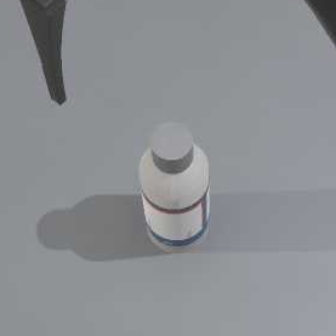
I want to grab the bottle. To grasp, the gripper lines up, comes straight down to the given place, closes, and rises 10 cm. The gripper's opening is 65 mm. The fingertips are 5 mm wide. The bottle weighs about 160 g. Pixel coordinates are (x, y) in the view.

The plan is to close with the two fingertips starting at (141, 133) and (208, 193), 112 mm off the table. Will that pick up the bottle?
Yes.
